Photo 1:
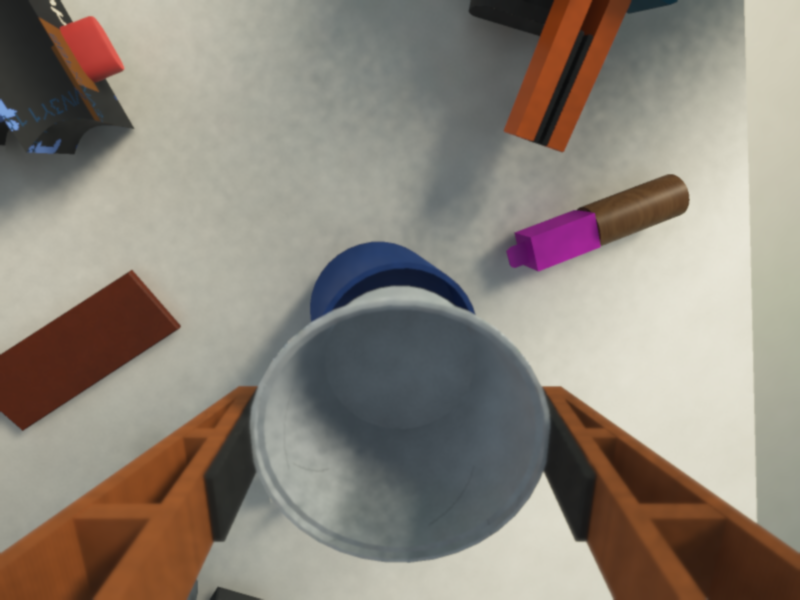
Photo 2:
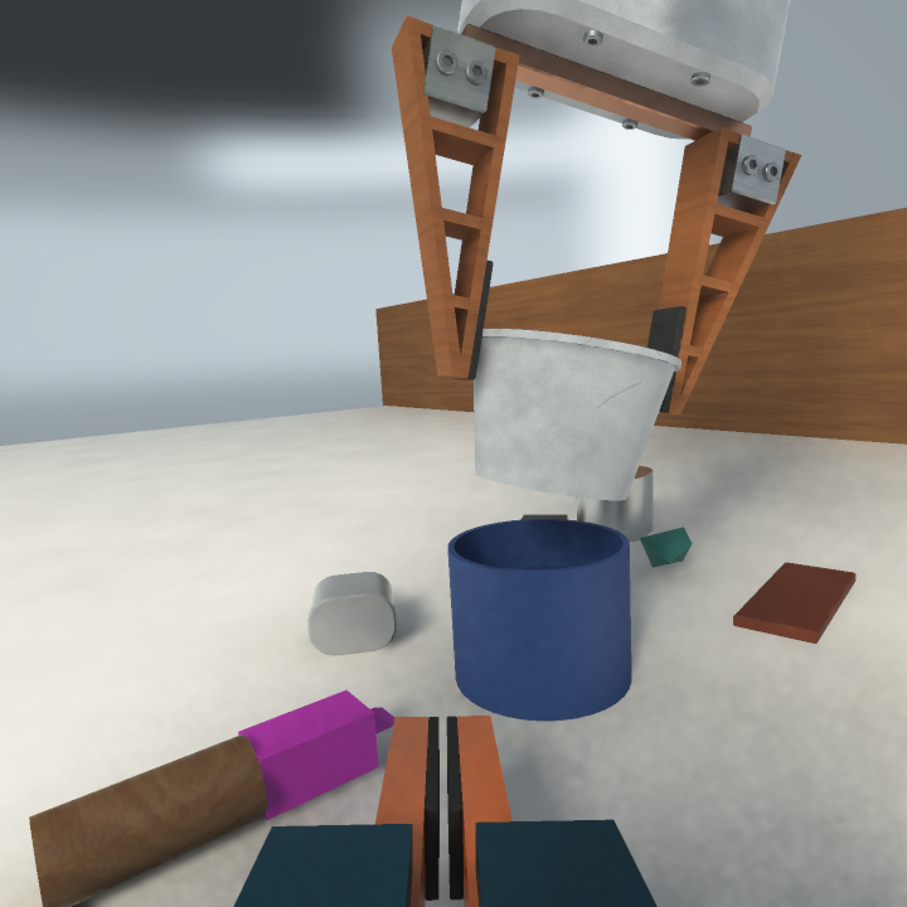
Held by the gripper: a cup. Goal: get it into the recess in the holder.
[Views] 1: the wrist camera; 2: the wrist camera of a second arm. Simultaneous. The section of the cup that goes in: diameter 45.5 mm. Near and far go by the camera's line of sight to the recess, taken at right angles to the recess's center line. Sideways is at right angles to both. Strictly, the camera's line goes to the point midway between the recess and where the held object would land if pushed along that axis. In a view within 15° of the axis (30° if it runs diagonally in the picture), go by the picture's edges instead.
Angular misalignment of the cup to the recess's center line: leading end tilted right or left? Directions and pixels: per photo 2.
Left

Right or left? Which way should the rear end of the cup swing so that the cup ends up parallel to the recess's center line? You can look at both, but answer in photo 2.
Left

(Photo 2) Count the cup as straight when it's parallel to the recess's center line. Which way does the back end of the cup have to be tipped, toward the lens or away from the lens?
Toward the lens
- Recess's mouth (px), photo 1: [400, 344]
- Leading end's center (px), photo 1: [399, 361]
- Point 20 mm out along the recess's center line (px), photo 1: [415, 368]
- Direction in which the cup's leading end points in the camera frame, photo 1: [0.00, -0.29, 0.96]
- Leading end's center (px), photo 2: [549, 484]
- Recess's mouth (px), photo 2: [536, 541]
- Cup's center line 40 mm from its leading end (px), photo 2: [571, 352]
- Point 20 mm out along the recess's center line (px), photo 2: [534, 478]
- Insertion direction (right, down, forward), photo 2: [0.06, 0.99, 0.15]
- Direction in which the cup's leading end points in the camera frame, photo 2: [-0.15, 0.99, 0.07]
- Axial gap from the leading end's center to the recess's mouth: 18 mm
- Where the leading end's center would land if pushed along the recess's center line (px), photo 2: [551, 541]
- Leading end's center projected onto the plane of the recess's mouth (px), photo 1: [387, 340]
